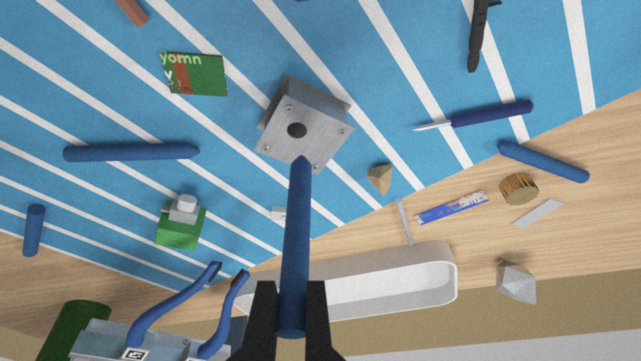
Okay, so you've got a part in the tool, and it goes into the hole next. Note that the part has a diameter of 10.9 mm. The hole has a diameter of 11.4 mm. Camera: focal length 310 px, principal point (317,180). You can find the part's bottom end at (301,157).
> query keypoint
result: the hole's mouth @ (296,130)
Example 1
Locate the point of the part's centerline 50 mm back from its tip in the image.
(296,241)
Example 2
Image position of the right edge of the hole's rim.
(307,130)
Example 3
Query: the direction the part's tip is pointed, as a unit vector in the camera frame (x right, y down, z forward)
[0.01, -0.74, 0.68]
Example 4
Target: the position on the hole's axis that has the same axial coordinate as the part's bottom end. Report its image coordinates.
(296,156)
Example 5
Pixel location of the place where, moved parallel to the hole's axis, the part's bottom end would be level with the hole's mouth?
(301,131)
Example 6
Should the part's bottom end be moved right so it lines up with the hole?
No
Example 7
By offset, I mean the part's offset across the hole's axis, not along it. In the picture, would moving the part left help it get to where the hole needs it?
Yes
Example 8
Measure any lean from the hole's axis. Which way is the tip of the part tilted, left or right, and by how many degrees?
Right, 2.1 degrees
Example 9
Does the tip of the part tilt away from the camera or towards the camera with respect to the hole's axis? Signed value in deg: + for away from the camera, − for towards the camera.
-0.4
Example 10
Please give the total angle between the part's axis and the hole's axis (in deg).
2.2°
